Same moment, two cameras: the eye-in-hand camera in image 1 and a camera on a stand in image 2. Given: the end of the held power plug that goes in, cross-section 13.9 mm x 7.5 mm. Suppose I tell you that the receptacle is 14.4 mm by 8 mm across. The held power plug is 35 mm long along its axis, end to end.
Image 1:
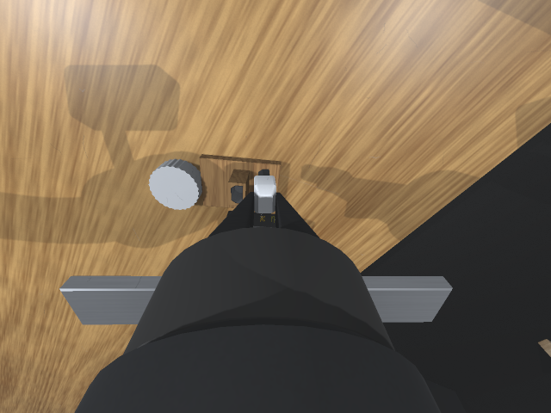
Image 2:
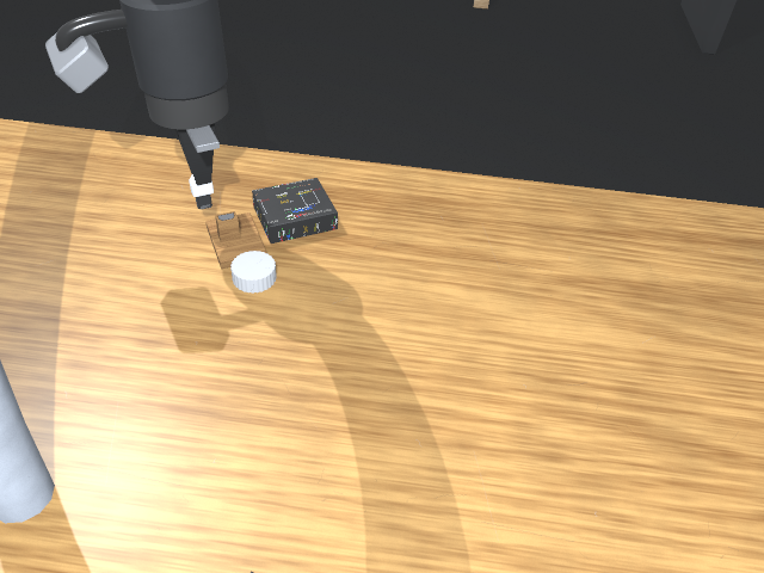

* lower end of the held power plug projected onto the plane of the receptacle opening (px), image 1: x=263, y=176
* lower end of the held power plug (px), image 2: x=205, y=206
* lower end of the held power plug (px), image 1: x=263, y=178
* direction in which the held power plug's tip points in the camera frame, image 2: [-0.01, 0.77, 0.63]
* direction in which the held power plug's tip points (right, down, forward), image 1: [-0.07, -0.53, 0.84]
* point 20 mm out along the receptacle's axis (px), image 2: x=224, y=200
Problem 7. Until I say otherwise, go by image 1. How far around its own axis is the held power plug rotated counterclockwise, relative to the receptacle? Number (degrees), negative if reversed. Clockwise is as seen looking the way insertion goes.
3
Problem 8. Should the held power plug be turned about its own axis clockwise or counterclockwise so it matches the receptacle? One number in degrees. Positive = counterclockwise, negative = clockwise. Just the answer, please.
-3
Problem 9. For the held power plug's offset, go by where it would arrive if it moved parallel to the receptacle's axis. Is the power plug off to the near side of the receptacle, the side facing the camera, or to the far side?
near
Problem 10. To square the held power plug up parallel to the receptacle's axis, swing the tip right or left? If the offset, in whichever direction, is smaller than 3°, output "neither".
right
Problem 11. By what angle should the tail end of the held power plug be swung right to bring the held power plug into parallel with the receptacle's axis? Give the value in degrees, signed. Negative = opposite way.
-5
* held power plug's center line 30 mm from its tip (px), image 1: x=265, y=199
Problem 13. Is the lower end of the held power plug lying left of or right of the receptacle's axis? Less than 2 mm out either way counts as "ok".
right
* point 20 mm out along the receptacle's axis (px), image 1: x=232, y=209
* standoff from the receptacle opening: 2.1 mm
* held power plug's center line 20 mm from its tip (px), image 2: x=202, y=188
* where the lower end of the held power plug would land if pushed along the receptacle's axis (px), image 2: x=205, y=208
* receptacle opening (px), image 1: x=236, y=194
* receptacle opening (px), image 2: x=226, y=217
